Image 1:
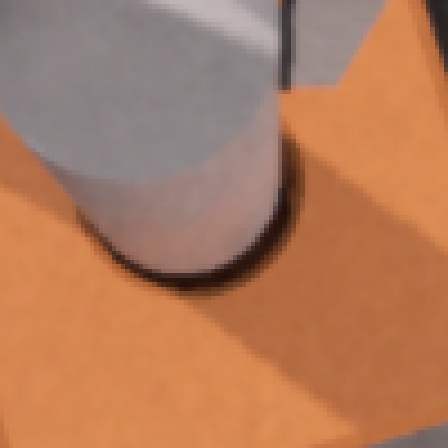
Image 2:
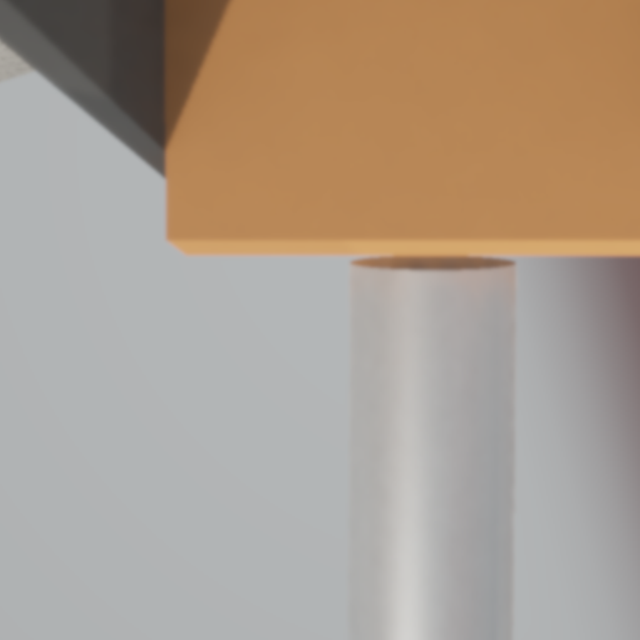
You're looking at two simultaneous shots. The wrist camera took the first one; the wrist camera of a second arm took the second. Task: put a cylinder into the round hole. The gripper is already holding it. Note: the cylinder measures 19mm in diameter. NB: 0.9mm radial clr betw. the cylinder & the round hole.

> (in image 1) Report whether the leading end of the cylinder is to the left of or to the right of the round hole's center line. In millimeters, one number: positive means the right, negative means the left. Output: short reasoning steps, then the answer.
Tip at (180, 175), round hole at (188, 183)
Gap along the axis ≈ 2.8 mm
Pushed straight in, it lands at (182, 178)
Its miss has a component of 6.5 px to the left
Scale that way ≈ 10.32 px/mm
Offset = 6.5 / 10.32 = 0.6 mm
So: -0.6
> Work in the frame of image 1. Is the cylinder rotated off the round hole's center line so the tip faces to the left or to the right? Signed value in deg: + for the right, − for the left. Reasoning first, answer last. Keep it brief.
Tip at (180, 175)
50 mm back along its center line: (150, 91)
If it were straight, that would be at (155, 91)
The difference has a component of 5.1 px to the left
At about 13.71 px/mm, that's 5.1 / 13.71 = 0.4 mm
Its rear end leans asin(0.4 / 50) = 0° that way
So: 0
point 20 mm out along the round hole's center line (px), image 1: (180, 155)
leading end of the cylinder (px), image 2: (433, 262)
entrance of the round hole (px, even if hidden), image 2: (437, 237)
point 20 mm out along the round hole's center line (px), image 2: (437, 412)
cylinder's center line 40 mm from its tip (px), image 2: (430, 611)
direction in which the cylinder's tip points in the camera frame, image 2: [0.01, -1.00, -0.01]
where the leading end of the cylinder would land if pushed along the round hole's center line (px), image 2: (433, 238)
